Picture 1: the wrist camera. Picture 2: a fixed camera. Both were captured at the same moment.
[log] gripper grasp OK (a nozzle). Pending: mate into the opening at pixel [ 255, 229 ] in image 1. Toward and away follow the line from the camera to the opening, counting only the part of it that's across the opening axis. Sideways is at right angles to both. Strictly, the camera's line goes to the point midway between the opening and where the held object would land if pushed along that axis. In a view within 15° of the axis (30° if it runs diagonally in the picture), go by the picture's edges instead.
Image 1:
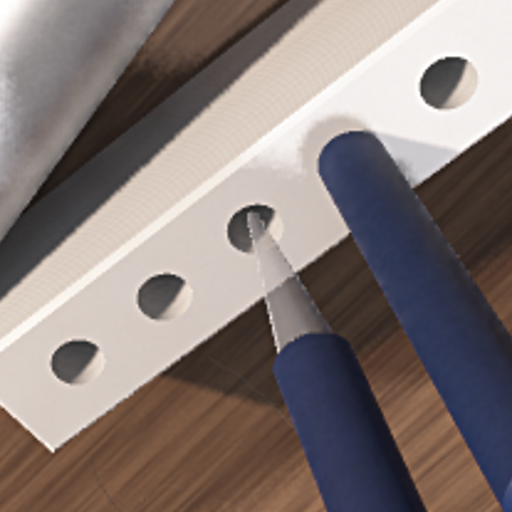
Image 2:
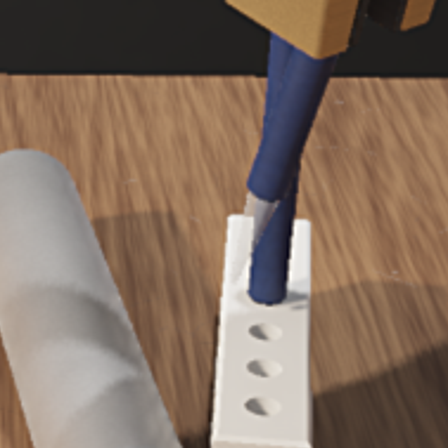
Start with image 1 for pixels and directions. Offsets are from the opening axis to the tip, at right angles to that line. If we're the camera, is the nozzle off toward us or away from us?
toward us

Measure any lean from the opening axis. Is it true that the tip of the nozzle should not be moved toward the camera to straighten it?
Yes

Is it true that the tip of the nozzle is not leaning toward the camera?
No
